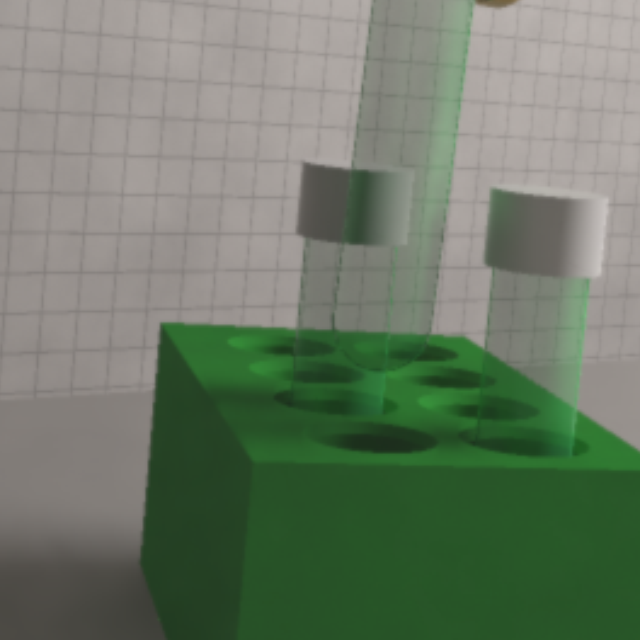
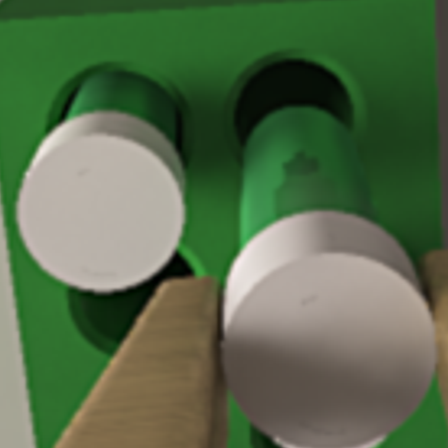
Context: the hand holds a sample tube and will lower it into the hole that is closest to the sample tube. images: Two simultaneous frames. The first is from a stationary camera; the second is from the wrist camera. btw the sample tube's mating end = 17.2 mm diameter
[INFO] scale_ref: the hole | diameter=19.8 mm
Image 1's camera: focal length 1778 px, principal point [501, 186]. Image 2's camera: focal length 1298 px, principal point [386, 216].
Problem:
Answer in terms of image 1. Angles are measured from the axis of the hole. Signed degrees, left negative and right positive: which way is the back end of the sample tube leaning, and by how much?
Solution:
+2°

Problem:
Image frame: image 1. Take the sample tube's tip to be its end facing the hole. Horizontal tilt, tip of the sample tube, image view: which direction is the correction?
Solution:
Right

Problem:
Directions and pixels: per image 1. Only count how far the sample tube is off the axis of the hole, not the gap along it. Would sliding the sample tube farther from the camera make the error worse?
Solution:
Yes

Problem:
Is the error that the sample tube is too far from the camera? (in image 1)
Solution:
Yes
